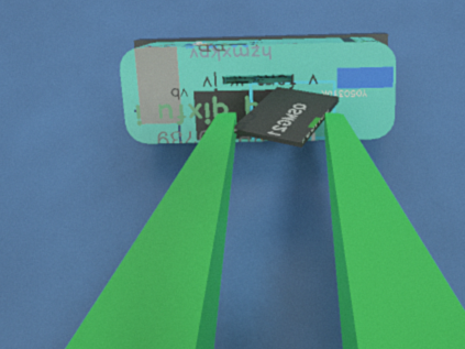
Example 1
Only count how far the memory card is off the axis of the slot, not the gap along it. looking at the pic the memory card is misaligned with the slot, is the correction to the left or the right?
to the left
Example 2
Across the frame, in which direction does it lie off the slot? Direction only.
right
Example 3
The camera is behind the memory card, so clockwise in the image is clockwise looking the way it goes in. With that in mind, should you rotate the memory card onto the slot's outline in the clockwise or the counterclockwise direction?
Rotate it in the counterclockwise direction.
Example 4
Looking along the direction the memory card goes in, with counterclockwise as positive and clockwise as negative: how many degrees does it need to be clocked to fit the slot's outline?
2.0°
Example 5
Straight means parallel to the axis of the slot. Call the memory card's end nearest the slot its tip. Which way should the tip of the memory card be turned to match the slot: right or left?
Left
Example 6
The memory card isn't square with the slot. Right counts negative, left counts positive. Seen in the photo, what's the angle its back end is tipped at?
24.9°
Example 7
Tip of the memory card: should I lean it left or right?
Left.
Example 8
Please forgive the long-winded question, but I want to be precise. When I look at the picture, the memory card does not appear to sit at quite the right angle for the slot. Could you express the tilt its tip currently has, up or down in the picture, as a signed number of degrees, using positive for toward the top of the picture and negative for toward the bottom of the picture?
+15.8°
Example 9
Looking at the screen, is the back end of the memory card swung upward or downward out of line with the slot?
downward
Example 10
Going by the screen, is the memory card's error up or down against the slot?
The error is down on the screen.
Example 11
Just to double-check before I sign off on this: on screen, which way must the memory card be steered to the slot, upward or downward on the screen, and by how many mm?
Upward, 4.1 mm
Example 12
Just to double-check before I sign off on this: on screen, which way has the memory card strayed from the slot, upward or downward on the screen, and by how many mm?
Downward, 4.1 mm
